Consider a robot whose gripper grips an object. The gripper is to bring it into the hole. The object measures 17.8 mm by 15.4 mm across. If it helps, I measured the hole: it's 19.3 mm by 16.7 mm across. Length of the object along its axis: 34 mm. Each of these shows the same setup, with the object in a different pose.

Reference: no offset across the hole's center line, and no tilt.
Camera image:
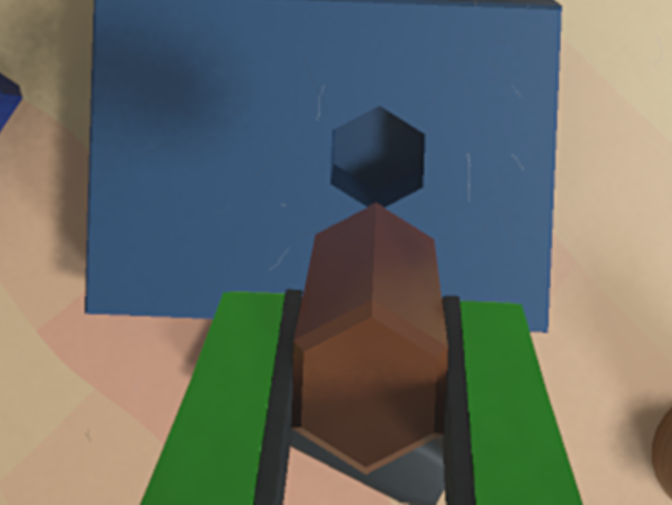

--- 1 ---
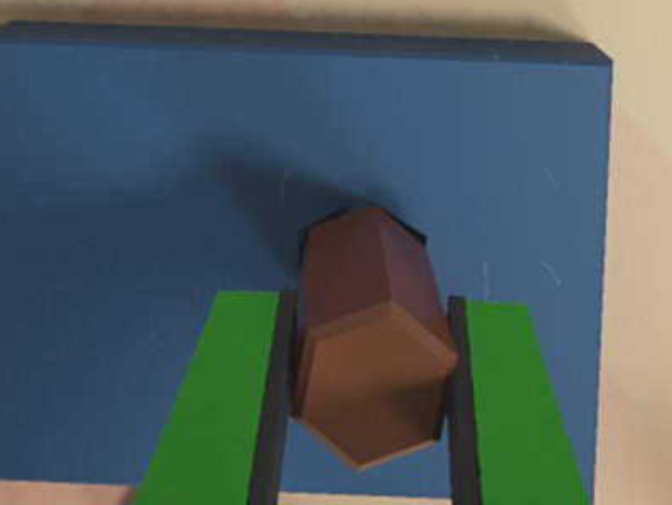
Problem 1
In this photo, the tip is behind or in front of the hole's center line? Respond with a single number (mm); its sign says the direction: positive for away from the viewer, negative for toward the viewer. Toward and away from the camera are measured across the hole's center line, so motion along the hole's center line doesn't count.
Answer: 0
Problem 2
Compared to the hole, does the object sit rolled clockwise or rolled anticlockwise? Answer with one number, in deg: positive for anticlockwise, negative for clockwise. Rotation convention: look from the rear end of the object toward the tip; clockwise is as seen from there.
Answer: -9
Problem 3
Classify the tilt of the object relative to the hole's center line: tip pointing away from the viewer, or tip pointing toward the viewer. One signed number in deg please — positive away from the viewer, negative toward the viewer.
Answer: 1
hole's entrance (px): (361, 269)
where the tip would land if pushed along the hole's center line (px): (361, 266)

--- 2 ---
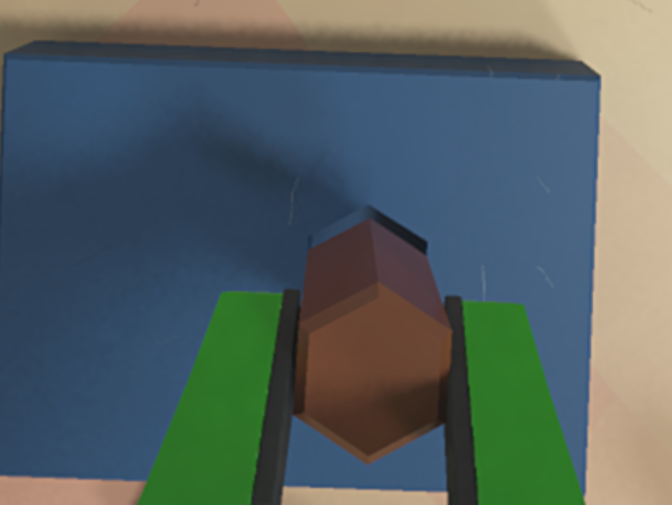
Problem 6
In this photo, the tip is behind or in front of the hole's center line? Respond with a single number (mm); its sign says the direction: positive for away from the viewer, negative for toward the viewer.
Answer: -2
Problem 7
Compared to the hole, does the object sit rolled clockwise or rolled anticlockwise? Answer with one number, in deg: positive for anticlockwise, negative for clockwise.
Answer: -1
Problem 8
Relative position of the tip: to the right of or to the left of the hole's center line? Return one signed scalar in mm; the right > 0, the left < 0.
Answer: 0
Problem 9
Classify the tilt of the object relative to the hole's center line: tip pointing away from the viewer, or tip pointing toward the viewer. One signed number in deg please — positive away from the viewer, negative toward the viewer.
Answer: 5
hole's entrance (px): (366, 273)
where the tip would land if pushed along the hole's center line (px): (365, 260)

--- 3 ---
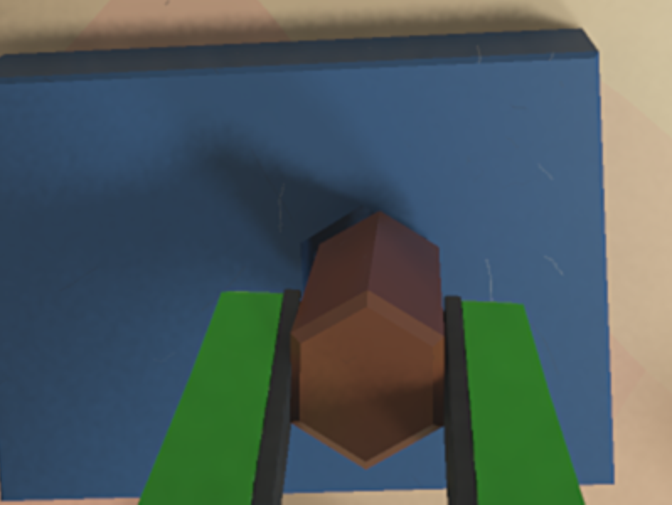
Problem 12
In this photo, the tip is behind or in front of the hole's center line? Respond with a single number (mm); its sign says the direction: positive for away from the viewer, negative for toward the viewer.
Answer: -1
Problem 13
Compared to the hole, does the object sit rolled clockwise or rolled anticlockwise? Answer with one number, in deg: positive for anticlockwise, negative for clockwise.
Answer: -3
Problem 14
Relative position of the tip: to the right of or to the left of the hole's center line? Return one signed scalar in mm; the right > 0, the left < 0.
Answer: 2
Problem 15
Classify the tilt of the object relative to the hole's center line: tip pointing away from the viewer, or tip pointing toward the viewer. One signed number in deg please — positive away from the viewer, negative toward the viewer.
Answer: 7
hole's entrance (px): (365, 276)
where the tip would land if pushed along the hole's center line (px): (379, 271)

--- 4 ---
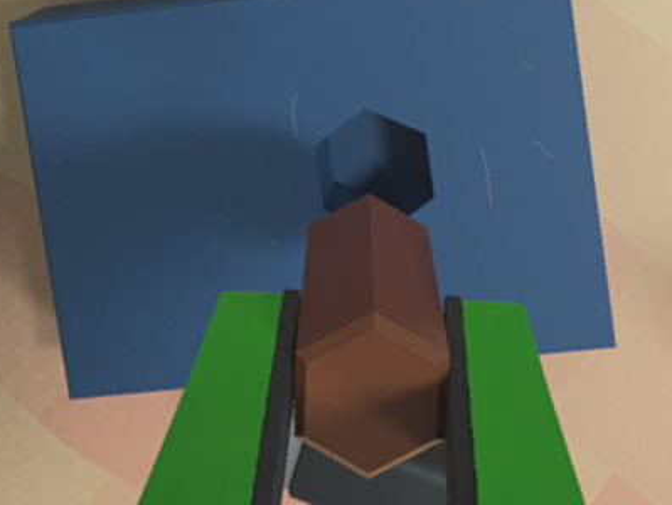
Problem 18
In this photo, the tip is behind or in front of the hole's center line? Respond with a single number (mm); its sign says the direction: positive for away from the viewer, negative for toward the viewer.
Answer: 5
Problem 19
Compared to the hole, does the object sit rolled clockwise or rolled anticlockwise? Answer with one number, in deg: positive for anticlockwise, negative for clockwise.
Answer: -10
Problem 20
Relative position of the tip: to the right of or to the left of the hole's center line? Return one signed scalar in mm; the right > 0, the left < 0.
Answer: 2
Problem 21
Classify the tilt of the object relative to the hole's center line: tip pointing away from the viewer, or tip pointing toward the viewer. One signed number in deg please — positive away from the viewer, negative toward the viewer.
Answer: 0
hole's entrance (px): (374, 171)
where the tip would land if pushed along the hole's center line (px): (378, 204)

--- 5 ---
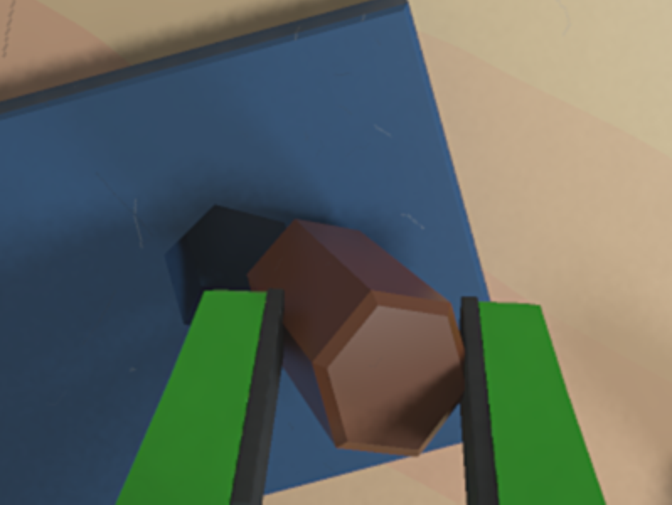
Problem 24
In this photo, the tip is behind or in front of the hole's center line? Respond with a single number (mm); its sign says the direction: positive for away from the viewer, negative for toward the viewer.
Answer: -3
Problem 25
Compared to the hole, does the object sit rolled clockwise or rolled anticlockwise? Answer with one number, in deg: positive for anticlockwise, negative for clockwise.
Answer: 0
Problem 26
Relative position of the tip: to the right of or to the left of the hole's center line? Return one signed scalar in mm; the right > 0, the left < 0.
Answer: 10
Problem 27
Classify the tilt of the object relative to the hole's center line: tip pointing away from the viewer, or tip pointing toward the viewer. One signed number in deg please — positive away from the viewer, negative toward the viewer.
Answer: 10
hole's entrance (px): (233, 273)
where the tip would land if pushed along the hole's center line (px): (313, 270)

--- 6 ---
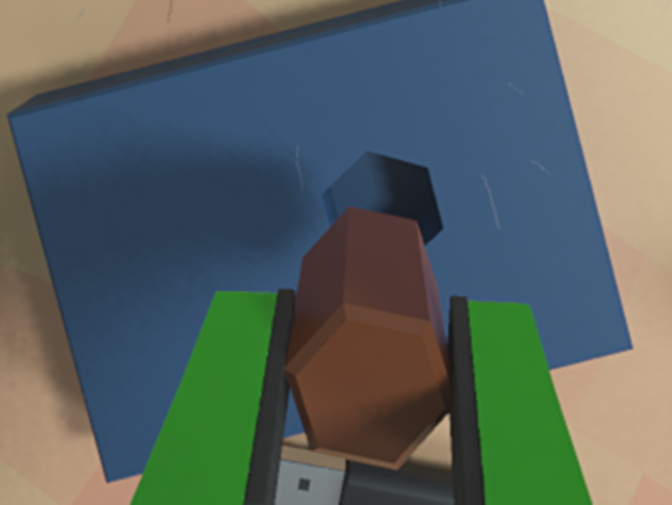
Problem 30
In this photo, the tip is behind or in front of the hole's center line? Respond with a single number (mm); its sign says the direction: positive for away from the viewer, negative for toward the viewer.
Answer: 0
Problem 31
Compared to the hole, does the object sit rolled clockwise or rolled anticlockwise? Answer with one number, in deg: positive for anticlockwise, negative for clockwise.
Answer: 3
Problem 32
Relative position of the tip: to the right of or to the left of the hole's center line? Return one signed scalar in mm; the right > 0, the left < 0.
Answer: -2
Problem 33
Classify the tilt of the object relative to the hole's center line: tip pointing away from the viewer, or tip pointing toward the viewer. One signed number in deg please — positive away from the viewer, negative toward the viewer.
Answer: 0
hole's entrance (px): (382, 211)
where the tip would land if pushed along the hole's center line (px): (371, 210)

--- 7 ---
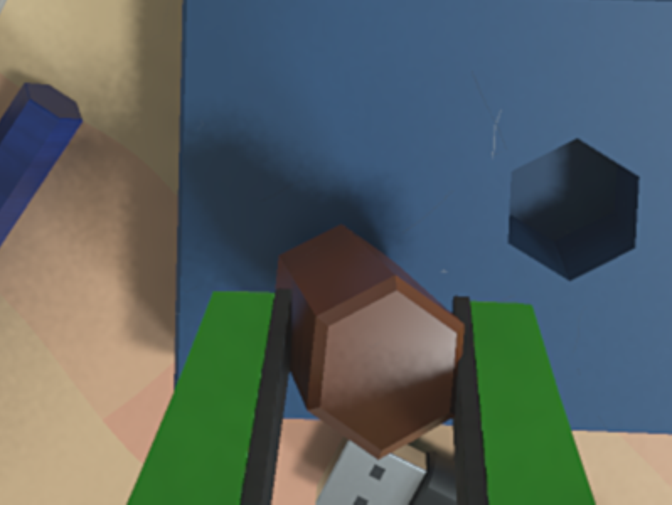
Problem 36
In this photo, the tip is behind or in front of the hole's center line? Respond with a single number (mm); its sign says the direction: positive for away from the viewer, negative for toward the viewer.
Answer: 6
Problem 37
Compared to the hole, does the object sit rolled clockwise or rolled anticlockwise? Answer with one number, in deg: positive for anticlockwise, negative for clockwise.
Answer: -5
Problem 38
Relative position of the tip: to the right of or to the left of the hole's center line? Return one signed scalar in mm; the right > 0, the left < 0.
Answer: -32
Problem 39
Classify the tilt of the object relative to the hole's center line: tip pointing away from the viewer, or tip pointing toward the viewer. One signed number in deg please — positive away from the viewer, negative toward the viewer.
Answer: 10
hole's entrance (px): (573, 210)
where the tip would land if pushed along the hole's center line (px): (333, 285)
